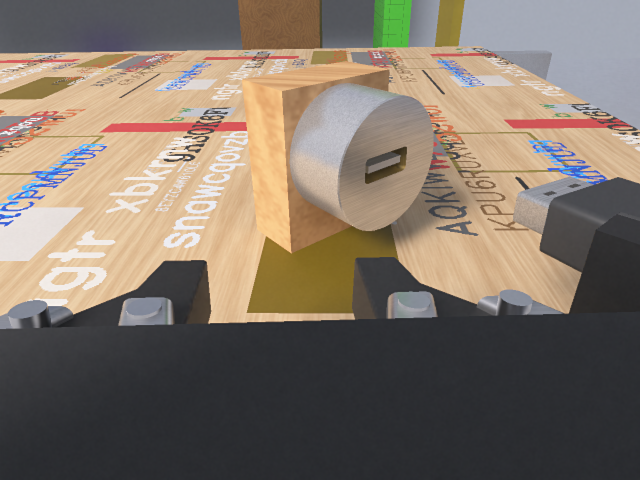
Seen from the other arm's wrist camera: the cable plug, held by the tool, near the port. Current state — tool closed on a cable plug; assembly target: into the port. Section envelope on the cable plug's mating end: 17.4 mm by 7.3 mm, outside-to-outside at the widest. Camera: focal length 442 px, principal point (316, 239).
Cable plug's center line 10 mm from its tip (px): (583, 215)
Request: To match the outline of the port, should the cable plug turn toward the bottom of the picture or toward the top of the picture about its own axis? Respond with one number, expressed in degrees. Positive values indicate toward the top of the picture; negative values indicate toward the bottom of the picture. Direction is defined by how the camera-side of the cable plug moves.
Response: 0
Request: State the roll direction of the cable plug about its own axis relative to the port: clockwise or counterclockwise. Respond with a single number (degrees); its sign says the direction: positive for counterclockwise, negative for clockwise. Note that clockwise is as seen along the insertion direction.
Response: 0
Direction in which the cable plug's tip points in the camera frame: [-0.46, -0.42, 0.78]
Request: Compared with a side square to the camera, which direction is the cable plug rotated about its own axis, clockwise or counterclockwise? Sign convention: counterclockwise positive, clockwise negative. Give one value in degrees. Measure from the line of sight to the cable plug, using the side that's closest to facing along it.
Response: 27
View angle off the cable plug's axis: 58°
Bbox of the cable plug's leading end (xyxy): [511, 175, 571, 222]
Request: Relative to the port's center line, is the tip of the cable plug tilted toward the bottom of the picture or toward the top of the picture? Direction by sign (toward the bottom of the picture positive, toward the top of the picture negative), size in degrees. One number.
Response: -3
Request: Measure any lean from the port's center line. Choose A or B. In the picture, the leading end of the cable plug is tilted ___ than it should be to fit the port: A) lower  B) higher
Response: B
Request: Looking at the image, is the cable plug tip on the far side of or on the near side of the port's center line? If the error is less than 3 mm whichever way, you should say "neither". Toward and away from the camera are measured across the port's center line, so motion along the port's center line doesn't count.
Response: neither
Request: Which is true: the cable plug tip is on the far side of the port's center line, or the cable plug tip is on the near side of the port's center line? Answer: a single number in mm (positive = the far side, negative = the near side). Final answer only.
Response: -2.1
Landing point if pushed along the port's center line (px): (389, 146)
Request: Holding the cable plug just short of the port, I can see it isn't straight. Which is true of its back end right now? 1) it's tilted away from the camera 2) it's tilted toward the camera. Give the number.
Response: 2
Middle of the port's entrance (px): (386, 164)
